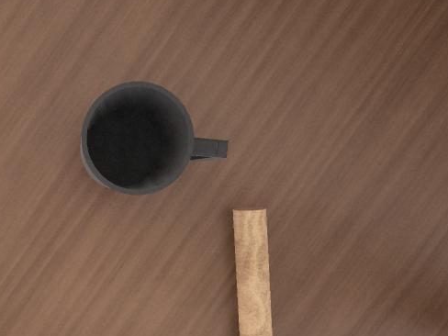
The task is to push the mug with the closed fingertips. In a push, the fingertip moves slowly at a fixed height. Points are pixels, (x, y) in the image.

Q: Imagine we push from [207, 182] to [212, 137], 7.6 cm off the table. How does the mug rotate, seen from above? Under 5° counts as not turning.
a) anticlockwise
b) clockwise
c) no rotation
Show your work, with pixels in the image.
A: In the image, it goes mostly up.
The center of mass is at [135, 145]. Projected to the push's height, it's at [142, 142].
The push's line passes right of the center of mass.
Pushing up, right of the center of mass, turns it counterclockwise.
Answer: a
